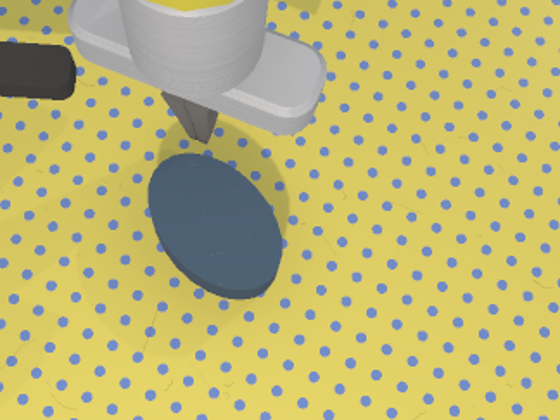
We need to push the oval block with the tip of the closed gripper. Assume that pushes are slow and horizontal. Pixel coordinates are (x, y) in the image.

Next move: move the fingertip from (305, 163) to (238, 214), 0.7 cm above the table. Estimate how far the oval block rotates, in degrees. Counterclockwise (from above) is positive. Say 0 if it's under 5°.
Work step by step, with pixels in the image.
In the image, it goes mostly left.
The center of mass is at (214, 227).
The push's line passes through the center of mass.
Pushing left, through the center of mass, slides it with almost no turn.
Answer: 0
